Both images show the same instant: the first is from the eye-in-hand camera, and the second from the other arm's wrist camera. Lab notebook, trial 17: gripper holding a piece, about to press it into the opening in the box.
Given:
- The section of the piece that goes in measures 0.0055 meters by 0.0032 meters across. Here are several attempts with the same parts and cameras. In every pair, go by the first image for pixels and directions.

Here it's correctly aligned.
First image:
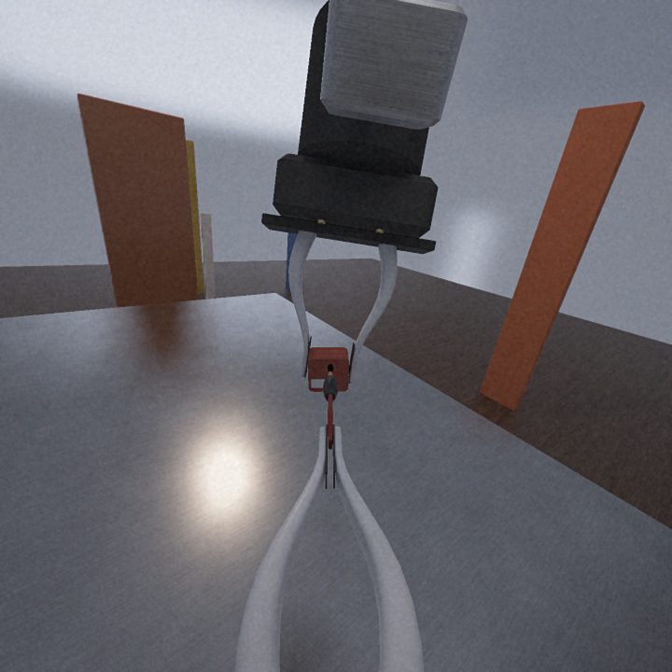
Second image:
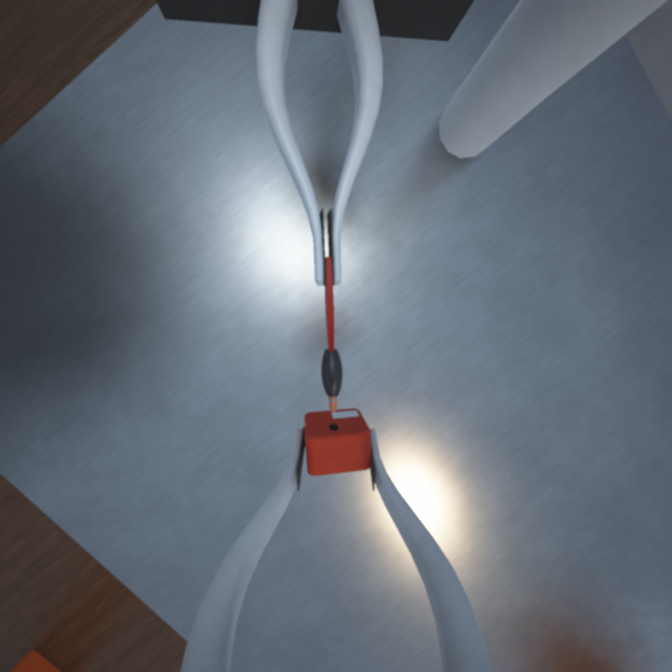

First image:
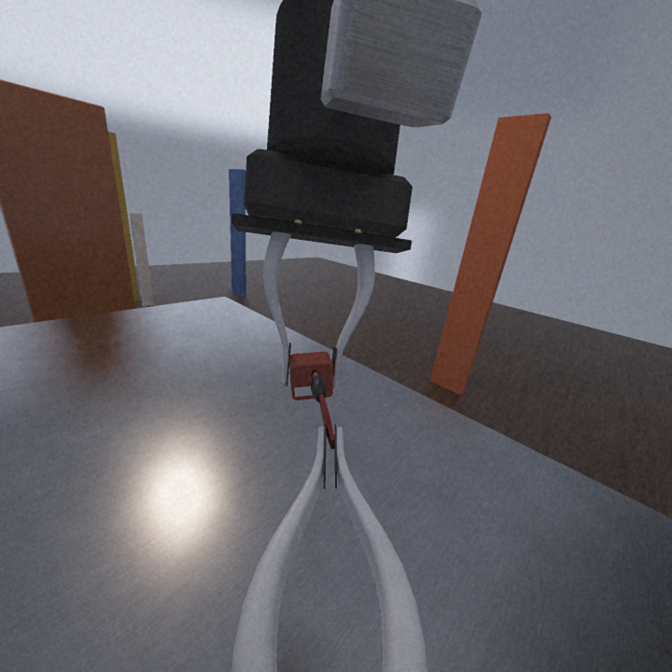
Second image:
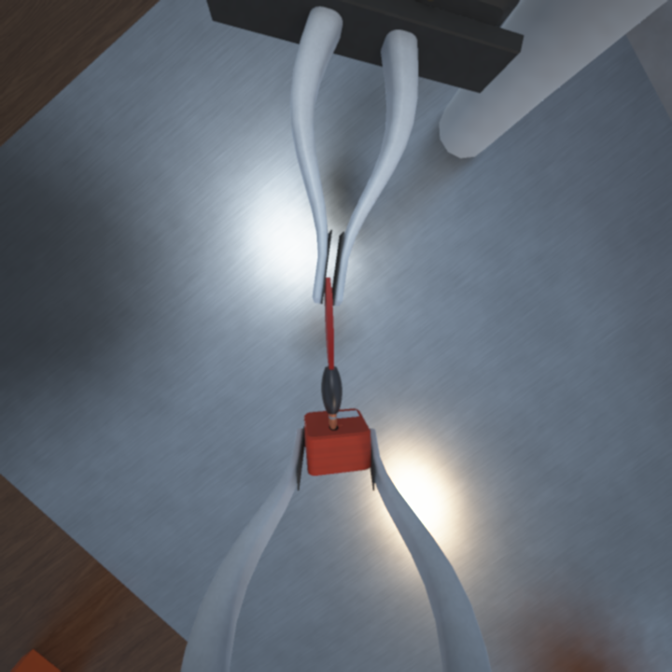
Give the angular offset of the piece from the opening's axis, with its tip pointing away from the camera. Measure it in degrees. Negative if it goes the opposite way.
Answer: 0
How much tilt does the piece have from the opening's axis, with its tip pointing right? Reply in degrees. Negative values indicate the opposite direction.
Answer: 0
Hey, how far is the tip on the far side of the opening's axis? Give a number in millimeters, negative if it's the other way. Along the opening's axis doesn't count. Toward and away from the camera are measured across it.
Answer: 0.1
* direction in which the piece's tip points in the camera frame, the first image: [-0.19, -0.38, 0.90]

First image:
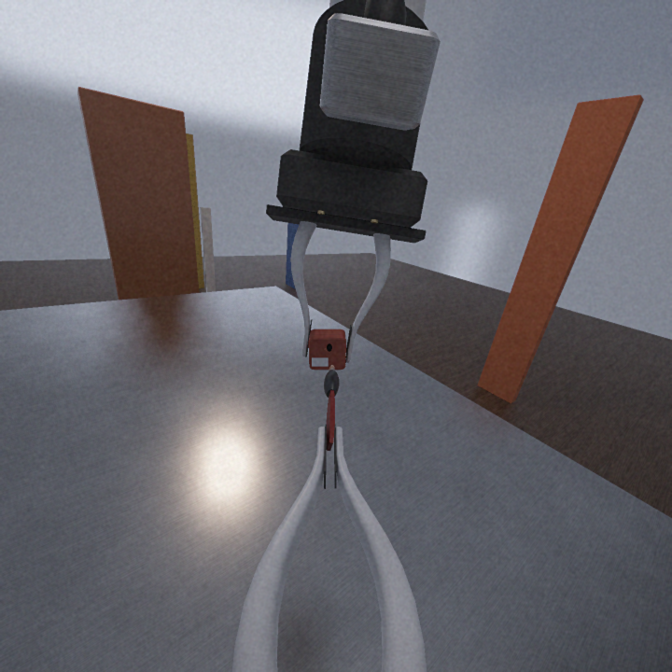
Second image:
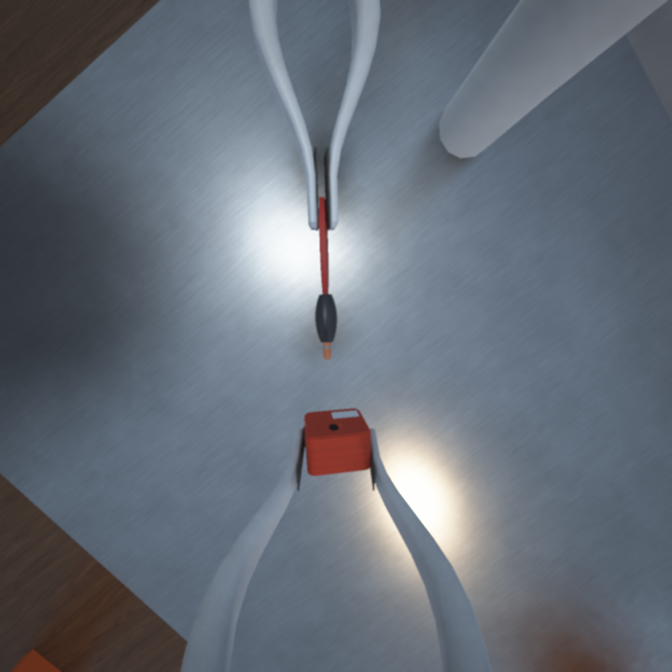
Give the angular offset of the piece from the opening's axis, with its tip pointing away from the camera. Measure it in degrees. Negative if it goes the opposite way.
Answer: -5
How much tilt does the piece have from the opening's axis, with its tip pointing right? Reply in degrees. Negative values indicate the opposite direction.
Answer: 1
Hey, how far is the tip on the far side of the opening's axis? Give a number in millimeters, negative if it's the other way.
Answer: -0.8
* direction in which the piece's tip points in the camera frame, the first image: [0.00, -0.47, 0.88]

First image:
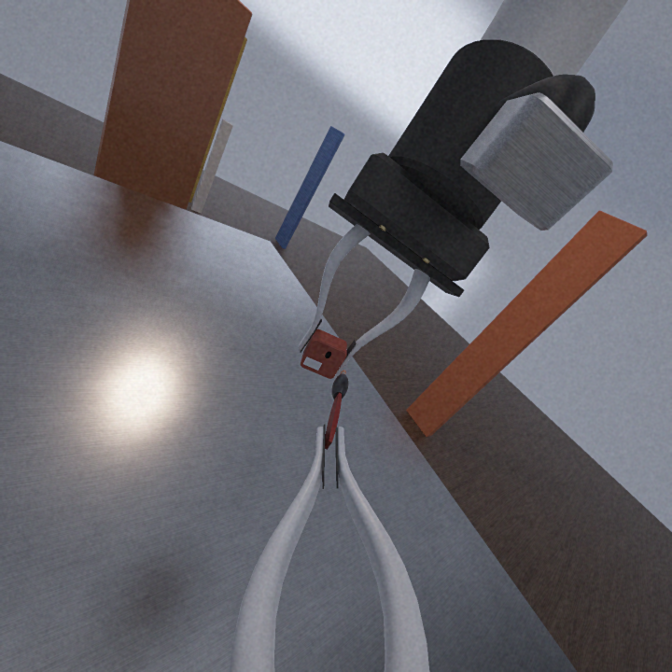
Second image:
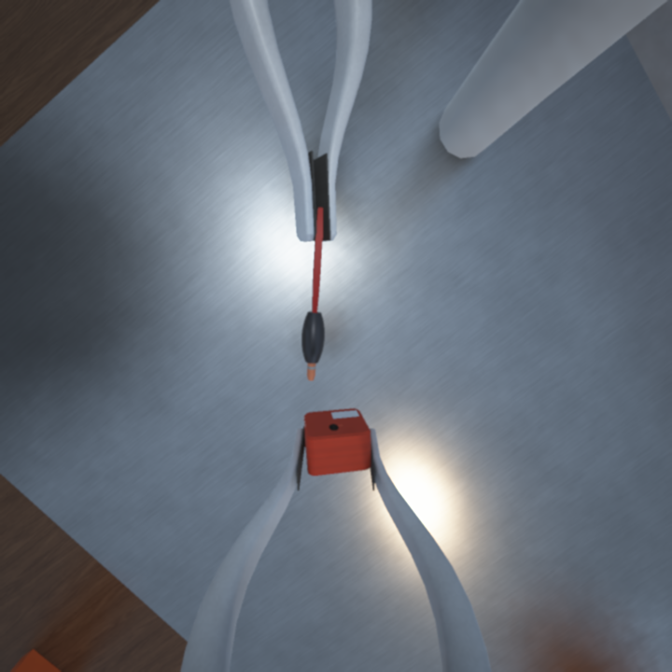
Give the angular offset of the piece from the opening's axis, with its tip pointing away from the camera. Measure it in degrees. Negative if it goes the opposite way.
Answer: 2
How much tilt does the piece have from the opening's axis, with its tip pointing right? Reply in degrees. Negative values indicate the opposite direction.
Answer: 5
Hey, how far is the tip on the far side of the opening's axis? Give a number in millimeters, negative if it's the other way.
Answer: -2.7
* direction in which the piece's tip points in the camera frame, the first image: [0.13, -0.42, 0.90]

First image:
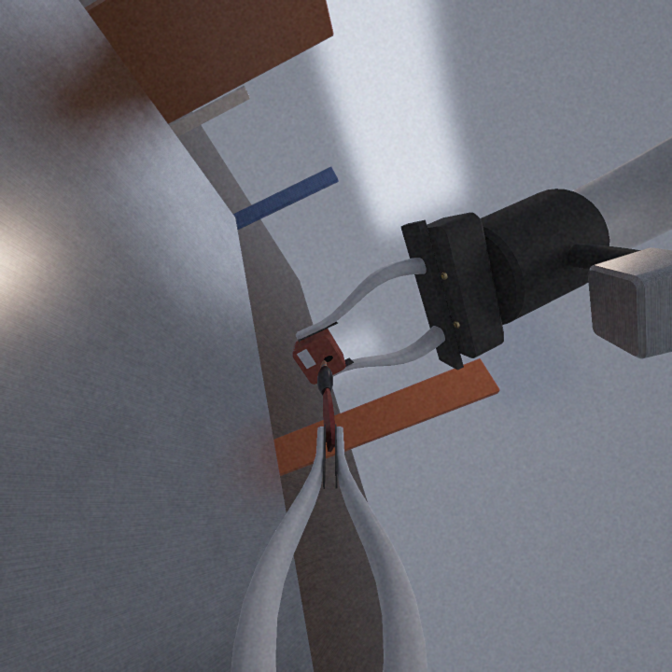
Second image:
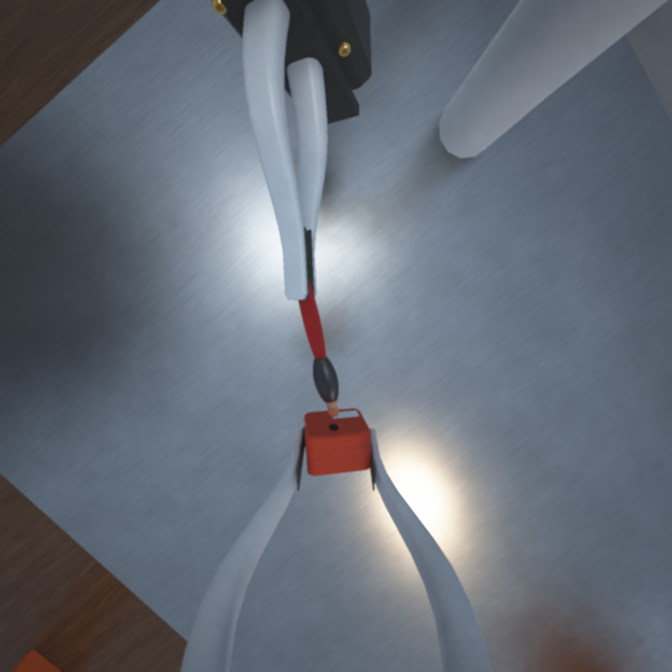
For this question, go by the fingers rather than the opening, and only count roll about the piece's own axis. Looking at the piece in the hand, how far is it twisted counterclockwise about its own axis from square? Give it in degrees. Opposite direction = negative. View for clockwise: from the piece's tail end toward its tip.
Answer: -21
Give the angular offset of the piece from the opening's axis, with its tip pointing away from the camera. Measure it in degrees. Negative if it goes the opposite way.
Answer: -11
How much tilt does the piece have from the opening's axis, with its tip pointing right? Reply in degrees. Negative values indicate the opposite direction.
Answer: -1
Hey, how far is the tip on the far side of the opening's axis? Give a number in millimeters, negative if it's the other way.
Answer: 0.6
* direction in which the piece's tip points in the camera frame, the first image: [-0.09, -0.53, 0.84]
